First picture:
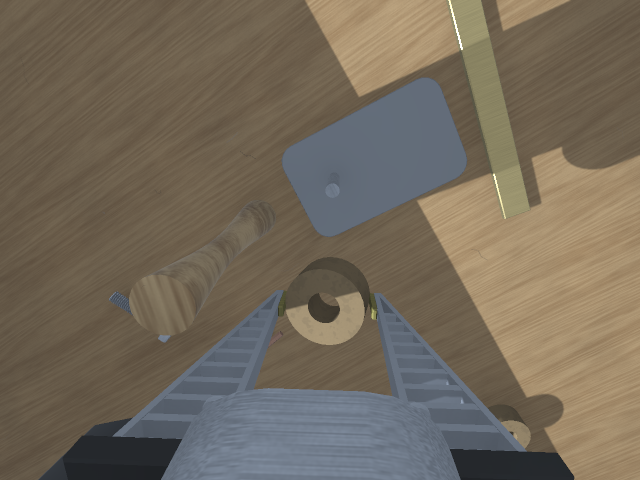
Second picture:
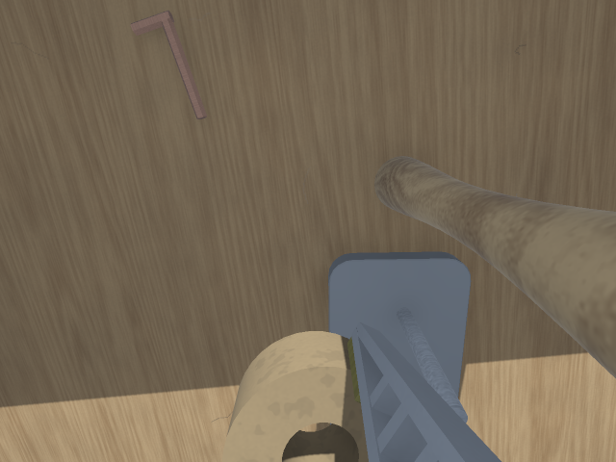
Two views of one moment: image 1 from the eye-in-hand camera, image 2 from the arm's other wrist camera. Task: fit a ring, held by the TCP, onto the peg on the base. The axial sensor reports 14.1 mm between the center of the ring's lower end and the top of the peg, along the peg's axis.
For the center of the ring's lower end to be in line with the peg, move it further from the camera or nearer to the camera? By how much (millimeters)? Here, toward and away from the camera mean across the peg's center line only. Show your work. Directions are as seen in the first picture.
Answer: The first picture: leading end at (333, 292), peg at (332, 190)
The second picture: leading end at (312, 403), peg at (456, 419)
Let g be the gap along the axis, d the offset away from the first picture's camera, and s the offset to the right in the first picture
s ≈ 3.2 mm
In the first picture it looks 43.1 mm out along the axis: 0.13 g + 0.99 d - 0.08 s = 43.1
In the second picture it looks -12.1 mm out along the axis: 0.74 g - 0.56 d + 0.38 s = -12.1
Solving: g = 13.8 mm, d = 42.0 mm
Answer: 42.0 mm nearer
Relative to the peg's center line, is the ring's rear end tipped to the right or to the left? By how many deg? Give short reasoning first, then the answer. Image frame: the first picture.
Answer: Leading end at (333, 292)
10 mm back along its center line: (327, 301)
If it were straight, that would be at (332, 302)
The difference has a component of 5.3 px to the left
At about 2.46 px/mm, that's 5.3 / 2.46 = 2.2 mm
Its rear end leans asin(2.2 / 10) = 13° that way, so its leading end points to the right
Answer: 13° left
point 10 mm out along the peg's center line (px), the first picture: (332, 193)
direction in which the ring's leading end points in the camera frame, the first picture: [0.24, -0.25, 0.94]
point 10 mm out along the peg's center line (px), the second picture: (472, 452)
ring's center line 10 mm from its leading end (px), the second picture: (317, 434)
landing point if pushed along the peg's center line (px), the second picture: (313, 361)
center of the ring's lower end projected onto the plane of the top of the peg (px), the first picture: (333, 279)
